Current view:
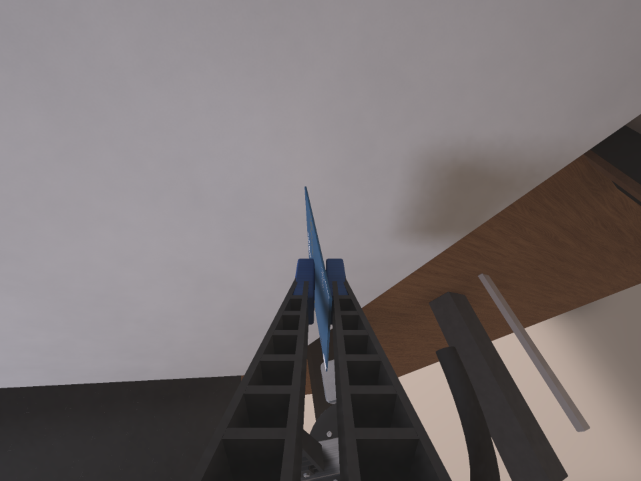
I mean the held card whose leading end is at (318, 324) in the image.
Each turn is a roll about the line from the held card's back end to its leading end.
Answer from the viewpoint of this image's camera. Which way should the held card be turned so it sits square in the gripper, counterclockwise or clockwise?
clockwise

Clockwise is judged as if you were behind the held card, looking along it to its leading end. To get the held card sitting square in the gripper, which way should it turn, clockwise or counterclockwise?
clockwise

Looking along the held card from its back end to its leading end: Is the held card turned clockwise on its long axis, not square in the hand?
no

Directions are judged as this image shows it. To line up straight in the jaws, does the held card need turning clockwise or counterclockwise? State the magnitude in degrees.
10.2° clockwise
